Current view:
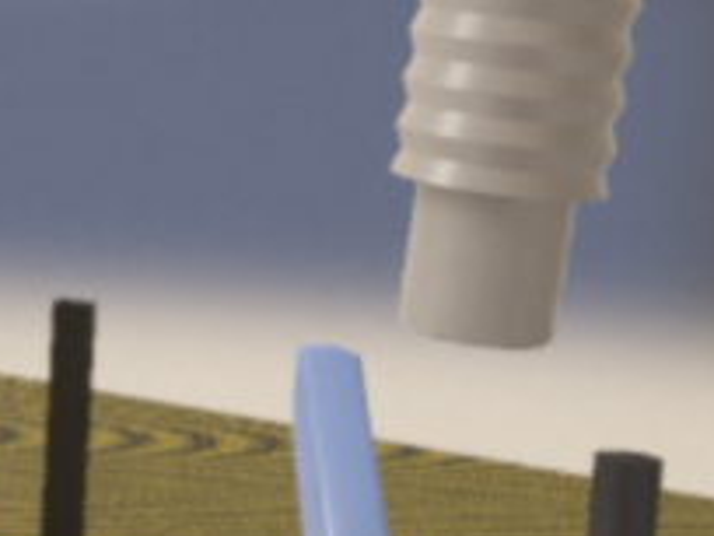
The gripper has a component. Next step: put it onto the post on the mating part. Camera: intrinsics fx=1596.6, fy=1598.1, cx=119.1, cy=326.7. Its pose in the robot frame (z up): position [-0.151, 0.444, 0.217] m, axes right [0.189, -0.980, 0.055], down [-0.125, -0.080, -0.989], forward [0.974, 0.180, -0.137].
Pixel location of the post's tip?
(628, 456)
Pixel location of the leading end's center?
(474, 330)
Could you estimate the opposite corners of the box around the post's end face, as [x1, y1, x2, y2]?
[593, 449, 664, 464]
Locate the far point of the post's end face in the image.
(627, 450)
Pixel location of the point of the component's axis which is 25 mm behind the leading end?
(522, 27)
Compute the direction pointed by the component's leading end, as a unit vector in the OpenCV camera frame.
[-0.10, 0.97, 0.23]
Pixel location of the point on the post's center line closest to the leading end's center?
(642, 327)
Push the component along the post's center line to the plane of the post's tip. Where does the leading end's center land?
(462, 469)
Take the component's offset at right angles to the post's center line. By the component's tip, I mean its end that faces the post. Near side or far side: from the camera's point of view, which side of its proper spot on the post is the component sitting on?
Near side
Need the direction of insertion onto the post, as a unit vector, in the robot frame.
[0.00, 0.00, -1.00]
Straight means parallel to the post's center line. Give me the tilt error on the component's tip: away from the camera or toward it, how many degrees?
Away from the camera, 4°
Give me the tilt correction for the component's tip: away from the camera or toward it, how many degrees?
Toward the camera, 4°
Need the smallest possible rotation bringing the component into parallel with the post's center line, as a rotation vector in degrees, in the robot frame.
[-4, 5, 0]
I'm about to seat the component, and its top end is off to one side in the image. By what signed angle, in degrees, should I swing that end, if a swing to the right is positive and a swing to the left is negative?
-4°
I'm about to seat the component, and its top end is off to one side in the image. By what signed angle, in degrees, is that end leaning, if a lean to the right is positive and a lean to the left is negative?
4°
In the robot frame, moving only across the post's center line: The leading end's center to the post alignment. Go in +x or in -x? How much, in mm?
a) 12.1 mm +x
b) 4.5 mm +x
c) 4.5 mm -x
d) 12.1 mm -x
a
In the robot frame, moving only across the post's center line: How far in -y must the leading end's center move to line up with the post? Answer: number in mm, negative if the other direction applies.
15.0
